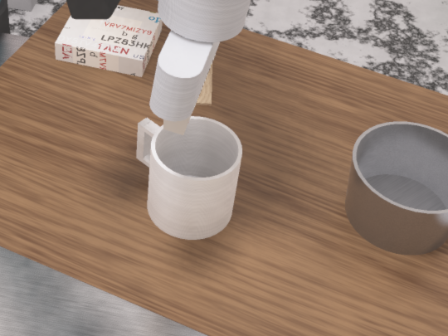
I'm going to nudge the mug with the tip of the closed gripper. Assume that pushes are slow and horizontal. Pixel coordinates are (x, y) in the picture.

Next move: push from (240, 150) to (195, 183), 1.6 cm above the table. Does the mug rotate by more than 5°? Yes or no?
No
